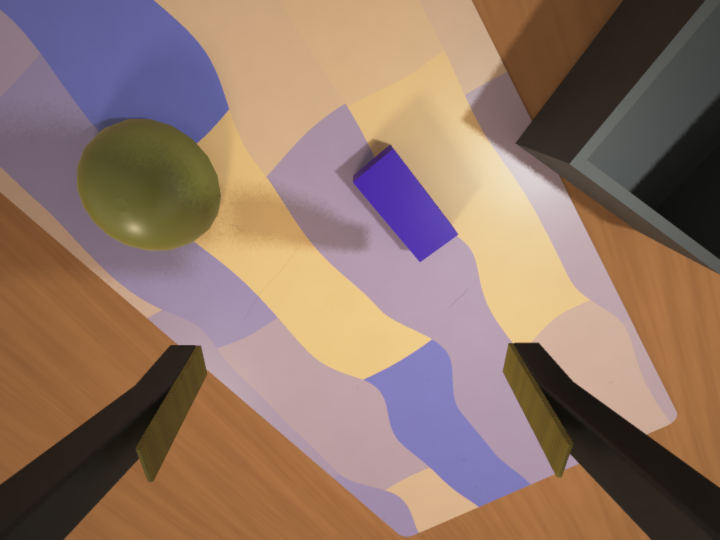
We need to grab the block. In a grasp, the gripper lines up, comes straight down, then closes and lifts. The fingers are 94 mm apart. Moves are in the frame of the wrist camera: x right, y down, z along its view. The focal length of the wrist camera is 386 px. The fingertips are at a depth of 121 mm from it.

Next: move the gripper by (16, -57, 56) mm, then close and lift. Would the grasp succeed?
Yes.

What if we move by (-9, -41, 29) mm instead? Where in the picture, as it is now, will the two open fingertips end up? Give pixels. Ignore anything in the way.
(210, 236) and (452, 235)

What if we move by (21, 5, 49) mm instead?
(298, 345) and (511, 344)

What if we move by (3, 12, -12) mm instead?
(198, 414) and (533, 411)
